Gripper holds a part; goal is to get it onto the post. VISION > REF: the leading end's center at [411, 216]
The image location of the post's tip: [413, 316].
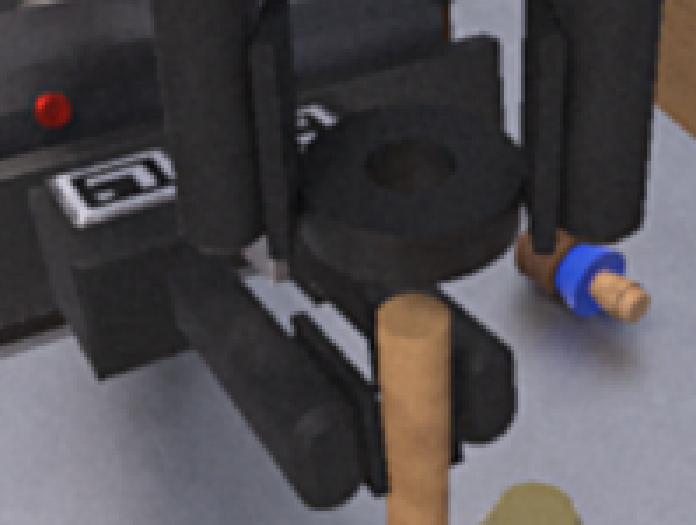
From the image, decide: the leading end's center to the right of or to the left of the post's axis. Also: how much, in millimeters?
0.0 mm
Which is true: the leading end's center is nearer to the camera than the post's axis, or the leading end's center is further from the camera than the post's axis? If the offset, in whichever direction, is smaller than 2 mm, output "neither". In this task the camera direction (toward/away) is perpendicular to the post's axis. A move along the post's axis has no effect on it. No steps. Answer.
neither
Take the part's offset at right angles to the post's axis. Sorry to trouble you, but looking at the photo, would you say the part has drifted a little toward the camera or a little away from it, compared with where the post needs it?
toward
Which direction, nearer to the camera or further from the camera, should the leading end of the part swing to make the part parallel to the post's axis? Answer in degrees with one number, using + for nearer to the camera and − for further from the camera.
4
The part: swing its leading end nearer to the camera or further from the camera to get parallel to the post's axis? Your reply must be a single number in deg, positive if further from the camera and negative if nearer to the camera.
-4
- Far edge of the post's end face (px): [412, 294]
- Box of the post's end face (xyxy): [377, 294, 449, 339]
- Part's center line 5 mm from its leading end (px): [410, 170]
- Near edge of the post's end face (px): [413, 339]
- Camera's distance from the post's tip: 11.2 cm
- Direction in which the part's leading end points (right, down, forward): [0.03, 0.81, 0.59]
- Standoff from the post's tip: 12.3 mm
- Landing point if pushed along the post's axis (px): [413, 326]
